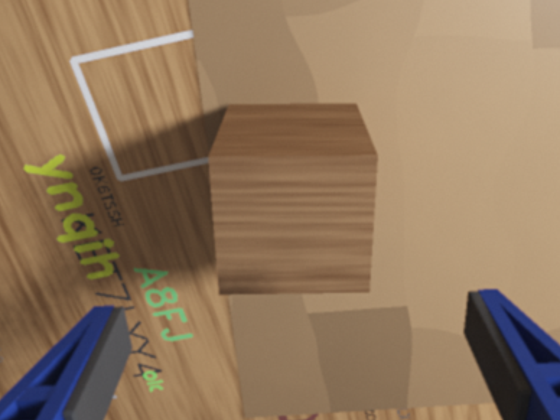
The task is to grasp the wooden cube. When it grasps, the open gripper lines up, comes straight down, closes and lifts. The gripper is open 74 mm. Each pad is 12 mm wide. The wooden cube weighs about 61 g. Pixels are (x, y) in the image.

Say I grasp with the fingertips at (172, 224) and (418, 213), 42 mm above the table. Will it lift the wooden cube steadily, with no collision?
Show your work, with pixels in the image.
Way in: clear.
The fingers overlap it by 4 mm from their tips.
Width at the pads: 46 mm
Once gripped, the pads press on it head-on.
Weight: about 61 g
Center of mass: (293, 190), 1 mm horizontally from the middle of where it's gripped
The pads can hold that.
Answer: Yes.
